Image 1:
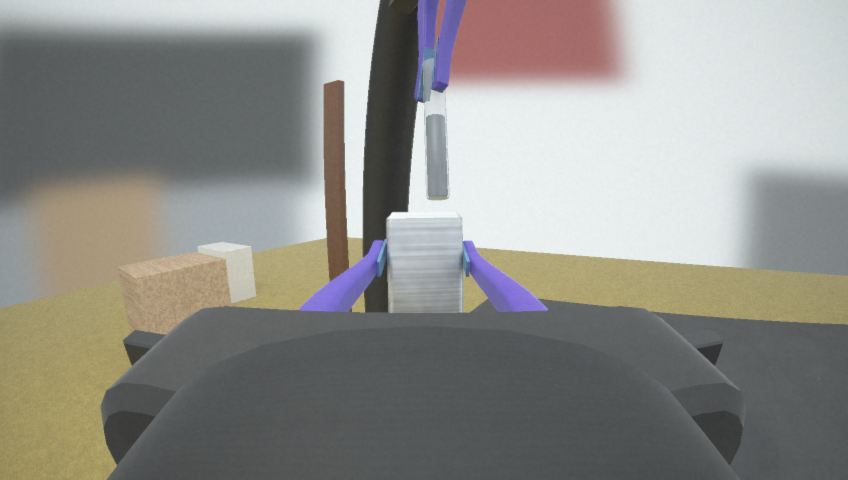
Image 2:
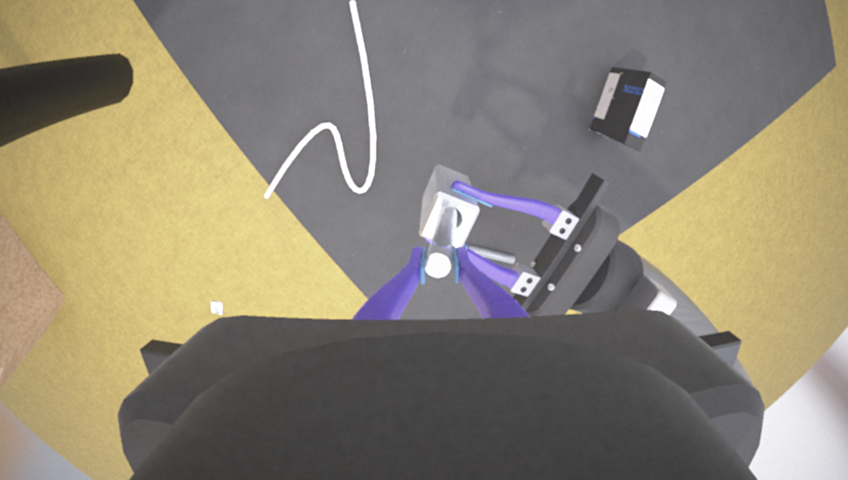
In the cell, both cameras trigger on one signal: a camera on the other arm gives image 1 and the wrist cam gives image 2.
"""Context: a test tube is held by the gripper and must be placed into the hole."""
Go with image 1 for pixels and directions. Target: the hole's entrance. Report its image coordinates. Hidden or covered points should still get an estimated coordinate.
(428, 213)
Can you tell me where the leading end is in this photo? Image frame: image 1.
(437, 198)
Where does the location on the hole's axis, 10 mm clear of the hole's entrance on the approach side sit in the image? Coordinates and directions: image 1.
(428, 189)
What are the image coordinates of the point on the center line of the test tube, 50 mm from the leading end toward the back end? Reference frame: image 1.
(434, 91)
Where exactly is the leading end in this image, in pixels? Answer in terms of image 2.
(448, 214)
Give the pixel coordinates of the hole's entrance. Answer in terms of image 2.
(450, 219)
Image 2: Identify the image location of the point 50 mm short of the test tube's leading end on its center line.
(440, 249)
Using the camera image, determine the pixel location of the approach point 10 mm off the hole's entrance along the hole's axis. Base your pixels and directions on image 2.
(451, 225)
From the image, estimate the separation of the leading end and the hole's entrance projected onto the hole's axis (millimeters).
6.5 mm
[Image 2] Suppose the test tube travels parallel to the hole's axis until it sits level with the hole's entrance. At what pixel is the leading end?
(447, 210)
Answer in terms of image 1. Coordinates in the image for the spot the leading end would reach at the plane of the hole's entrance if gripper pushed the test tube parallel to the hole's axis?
(438, 213)
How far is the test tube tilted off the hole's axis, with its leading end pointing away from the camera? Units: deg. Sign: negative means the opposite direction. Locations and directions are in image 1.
-6
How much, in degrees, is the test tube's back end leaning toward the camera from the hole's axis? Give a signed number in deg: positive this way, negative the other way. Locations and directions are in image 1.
-6
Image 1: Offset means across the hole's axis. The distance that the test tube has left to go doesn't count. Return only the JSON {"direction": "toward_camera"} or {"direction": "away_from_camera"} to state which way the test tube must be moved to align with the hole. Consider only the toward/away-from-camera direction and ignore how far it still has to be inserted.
{"direction": "toward_camera"}
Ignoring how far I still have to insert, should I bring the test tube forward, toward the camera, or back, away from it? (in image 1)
I should bring it forward.
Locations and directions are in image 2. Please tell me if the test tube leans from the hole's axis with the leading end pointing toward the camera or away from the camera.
away
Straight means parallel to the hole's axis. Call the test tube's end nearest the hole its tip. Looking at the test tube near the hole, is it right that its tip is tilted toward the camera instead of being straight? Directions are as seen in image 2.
No
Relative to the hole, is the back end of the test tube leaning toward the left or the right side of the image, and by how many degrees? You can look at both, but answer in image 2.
Toward the left side, 5 degrees
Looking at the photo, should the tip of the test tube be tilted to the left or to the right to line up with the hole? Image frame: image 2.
To the left.
